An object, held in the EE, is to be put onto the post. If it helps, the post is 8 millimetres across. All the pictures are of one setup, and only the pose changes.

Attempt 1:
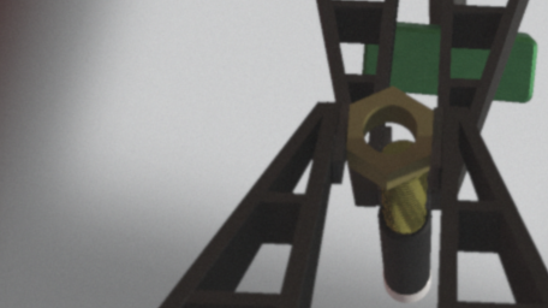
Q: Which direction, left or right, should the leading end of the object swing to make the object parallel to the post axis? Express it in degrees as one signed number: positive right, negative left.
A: 3
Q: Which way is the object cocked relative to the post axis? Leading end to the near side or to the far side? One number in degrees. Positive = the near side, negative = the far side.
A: 0
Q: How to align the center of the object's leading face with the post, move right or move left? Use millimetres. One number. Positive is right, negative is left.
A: 2
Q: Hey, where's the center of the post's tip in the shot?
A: (402, 160)
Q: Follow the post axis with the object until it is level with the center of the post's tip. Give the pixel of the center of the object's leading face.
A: (390, 158)

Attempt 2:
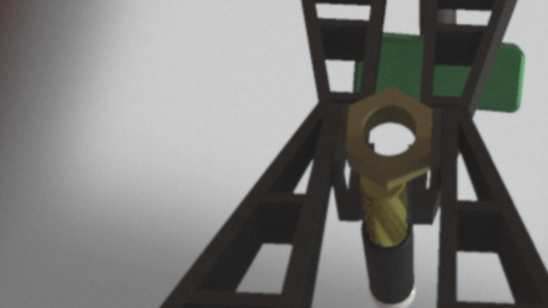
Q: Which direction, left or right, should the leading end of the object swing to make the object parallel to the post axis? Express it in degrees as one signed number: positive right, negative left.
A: 0
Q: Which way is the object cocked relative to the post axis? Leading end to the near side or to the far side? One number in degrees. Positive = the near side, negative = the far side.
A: 0
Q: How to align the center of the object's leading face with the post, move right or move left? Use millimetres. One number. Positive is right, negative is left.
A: -2
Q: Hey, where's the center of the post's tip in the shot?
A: (382, 178)
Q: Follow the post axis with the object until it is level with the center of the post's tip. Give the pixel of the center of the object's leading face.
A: (392, 176)

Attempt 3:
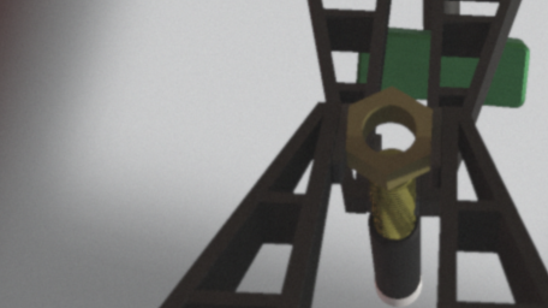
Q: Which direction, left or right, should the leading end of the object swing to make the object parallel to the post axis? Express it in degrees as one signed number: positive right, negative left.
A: 0
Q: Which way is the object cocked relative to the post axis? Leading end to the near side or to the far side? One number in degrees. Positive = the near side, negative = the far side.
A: 0
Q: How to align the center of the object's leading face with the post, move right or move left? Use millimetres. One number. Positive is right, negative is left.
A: 0
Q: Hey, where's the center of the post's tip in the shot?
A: (391, 168)
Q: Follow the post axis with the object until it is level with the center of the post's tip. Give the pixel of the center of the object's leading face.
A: (391, 168)

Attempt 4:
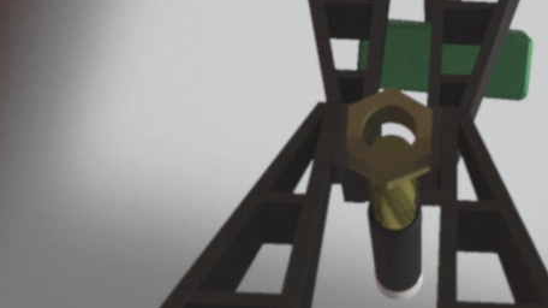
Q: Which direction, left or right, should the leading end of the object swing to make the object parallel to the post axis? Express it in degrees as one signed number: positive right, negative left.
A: 0
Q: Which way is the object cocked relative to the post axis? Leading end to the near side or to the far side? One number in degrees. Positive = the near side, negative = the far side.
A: 0
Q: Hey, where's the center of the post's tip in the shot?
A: (390, 155)
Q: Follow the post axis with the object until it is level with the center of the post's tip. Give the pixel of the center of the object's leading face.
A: (390, 155)

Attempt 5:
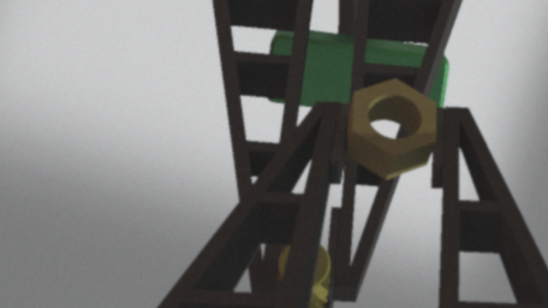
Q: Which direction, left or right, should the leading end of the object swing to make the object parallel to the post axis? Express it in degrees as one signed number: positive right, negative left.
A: 5
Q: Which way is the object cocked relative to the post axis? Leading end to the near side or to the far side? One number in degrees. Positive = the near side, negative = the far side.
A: 16
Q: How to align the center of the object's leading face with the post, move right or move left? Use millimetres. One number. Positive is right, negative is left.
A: -10
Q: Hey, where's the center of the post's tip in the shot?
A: (304, 263)
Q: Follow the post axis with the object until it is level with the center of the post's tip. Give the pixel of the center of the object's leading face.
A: (385, 146)
